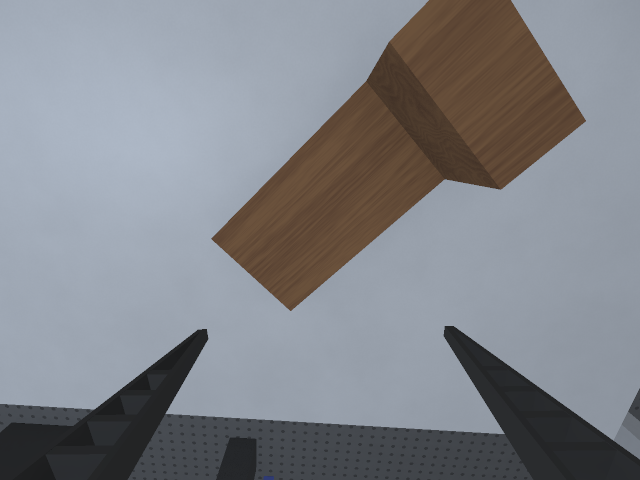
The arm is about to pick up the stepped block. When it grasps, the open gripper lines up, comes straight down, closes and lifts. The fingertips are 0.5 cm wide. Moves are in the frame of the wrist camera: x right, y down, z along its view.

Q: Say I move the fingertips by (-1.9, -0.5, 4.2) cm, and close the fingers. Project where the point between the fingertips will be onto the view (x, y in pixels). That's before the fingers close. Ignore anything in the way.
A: (291, 299)

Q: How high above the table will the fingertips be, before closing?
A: 0.6 cm

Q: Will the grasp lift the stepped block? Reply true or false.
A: false

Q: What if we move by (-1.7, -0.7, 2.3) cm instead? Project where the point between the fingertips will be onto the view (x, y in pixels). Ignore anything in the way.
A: (290, 304)

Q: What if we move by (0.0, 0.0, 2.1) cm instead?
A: (324, 318)

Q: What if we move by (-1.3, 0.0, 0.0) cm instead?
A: (294, 332)

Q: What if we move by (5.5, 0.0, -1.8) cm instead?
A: (473, 348)

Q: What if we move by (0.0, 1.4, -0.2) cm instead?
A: (325, 367)

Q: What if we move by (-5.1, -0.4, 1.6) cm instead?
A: (221, 313)
